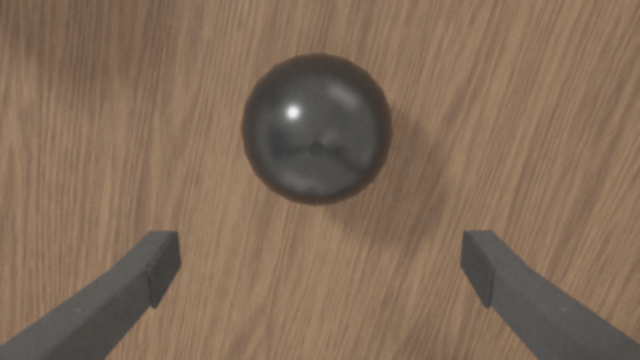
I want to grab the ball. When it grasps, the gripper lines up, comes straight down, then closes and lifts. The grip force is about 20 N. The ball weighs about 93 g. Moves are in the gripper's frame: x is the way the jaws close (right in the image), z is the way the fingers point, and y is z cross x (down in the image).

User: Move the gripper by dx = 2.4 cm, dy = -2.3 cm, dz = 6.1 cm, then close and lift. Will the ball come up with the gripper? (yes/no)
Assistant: no
